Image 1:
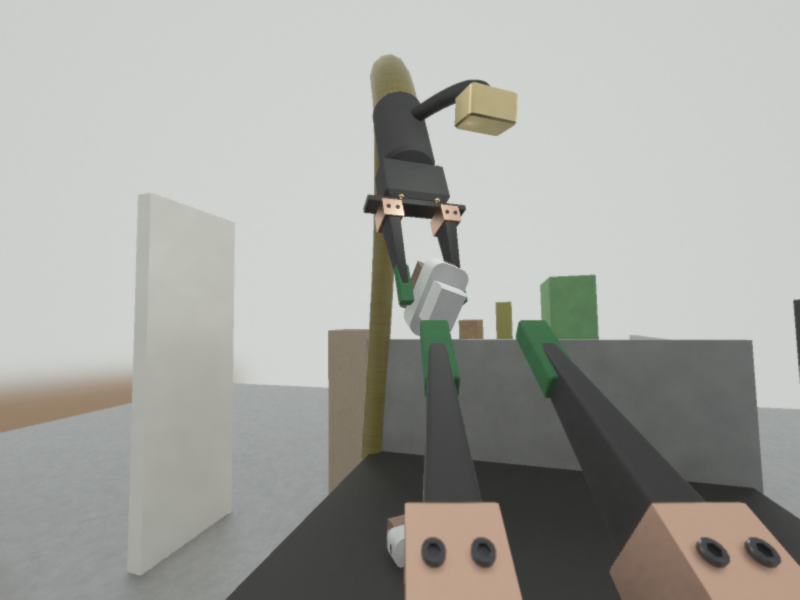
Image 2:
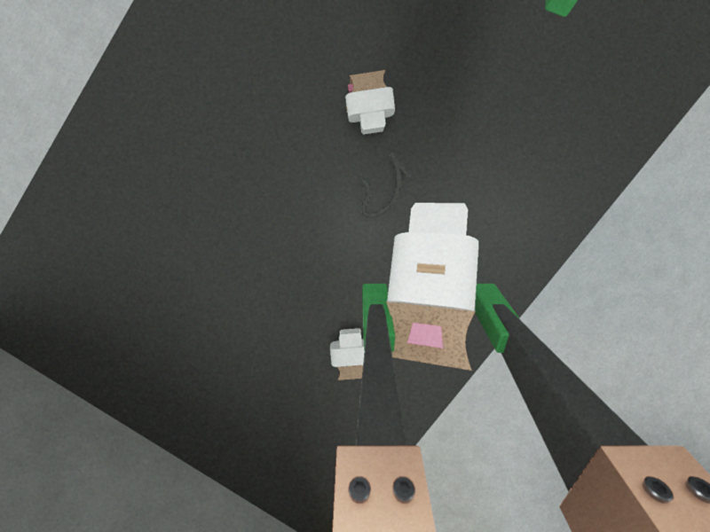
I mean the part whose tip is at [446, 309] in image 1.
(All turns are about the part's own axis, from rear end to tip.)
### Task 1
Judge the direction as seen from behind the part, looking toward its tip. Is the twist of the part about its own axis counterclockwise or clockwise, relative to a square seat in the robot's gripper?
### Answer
counterclockwise
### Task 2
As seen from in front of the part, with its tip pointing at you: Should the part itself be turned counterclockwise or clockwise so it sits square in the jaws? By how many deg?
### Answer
16° counterclockwise
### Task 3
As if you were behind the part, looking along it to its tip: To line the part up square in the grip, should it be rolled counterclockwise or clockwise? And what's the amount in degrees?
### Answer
16° clockwise
